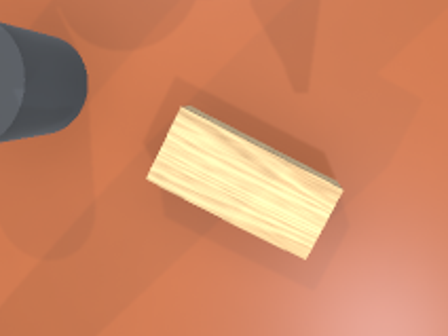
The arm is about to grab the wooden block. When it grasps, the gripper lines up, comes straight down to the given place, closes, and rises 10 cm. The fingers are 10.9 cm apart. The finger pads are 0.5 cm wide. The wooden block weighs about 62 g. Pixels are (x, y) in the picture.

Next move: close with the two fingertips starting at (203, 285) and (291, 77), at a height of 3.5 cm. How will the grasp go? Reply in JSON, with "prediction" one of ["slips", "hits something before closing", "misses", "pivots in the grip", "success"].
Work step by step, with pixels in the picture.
Way in: clear.
Between the pads: nothing. They close 0.4 cm short of it.
Answer: {"prediction": "misses"}
